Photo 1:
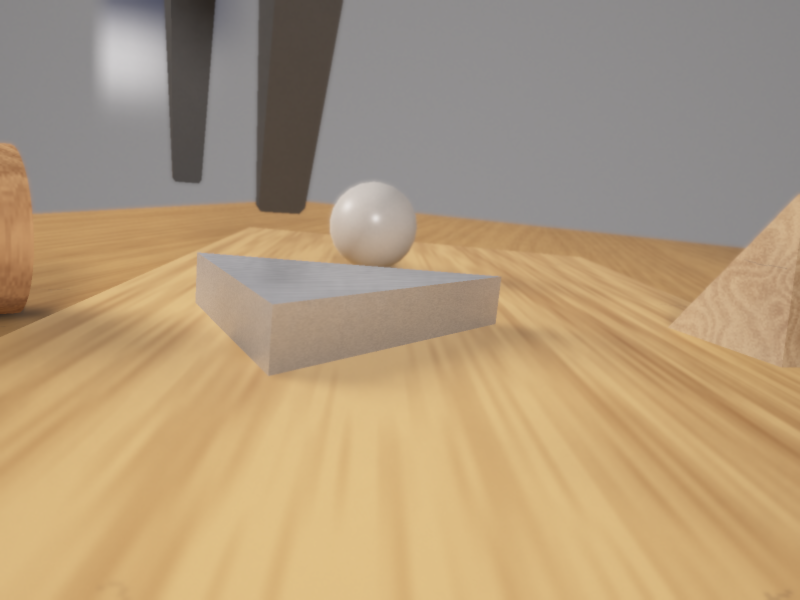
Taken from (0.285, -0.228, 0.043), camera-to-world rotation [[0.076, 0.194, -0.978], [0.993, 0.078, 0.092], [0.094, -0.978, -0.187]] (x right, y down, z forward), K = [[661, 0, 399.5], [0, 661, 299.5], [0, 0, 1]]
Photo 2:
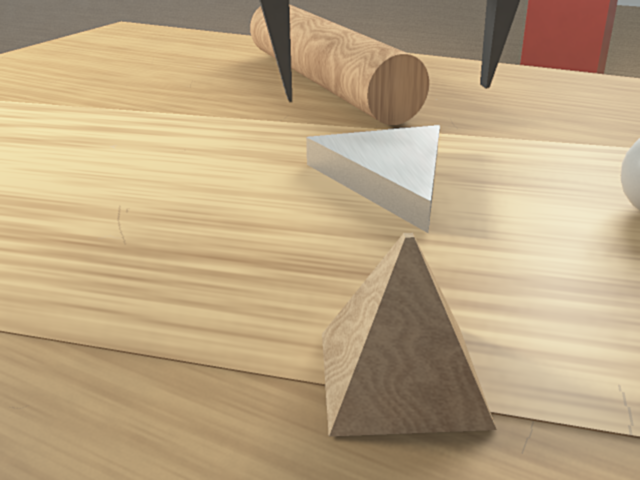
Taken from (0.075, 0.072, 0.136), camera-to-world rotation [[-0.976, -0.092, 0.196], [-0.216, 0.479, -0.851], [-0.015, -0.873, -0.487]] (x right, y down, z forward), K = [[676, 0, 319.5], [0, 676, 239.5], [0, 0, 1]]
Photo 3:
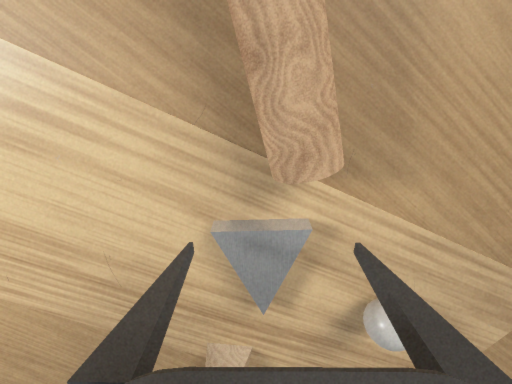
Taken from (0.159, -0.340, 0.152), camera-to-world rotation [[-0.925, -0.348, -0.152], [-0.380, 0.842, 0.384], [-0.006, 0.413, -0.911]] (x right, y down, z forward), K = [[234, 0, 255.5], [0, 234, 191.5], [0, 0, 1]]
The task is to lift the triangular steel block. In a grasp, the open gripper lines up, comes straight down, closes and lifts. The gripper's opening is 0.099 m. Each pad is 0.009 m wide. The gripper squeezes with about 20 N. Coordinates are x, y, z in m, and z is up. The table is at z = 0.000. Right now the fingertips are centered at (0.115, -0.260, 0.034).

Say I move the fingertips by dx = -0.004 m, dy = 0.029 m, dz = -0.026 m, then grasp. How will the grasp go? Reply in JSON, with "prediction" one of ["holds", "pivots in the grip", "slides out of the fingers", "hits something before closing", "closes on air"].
{"prediction": "holds"}

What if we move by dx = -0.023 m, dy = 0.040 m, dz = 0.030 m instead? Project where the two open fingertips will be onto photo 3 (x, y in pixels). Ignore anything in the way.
(200, 344) and (371, 345)

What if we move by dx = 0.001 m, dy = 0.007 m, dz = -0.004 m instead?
(191, 250) and (344, 250)
